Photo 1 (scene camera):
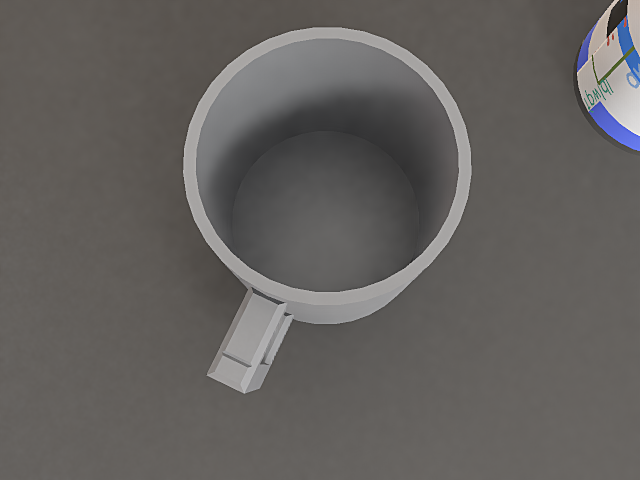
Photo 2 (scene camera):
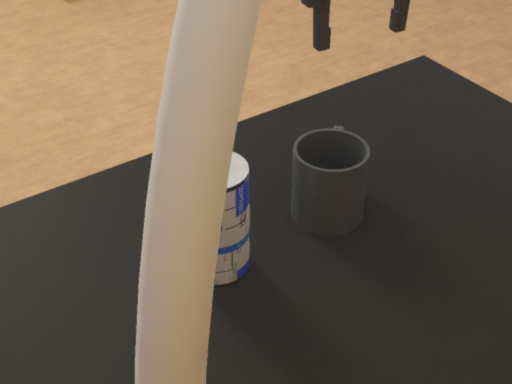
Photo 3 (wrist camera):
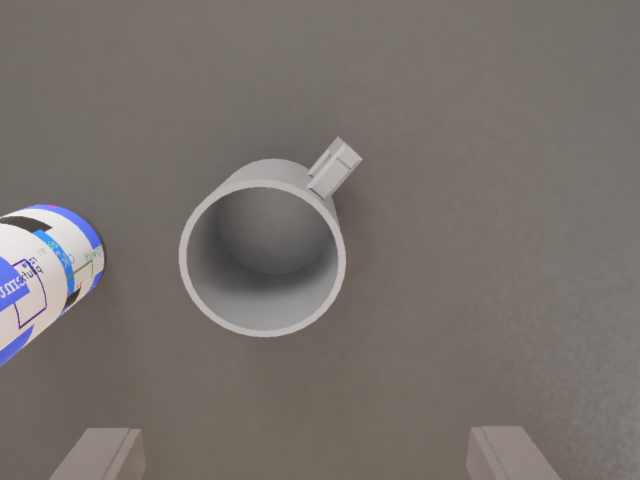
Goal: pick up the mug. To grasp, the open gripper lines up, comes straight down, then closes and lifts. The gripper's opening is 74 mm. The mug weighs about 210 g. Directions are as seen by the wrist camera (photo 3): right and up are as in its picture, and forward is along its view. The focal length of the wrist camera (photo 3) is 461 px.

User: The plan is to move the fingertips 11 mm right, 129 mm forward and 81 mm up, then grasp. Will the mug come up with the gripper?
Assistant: No
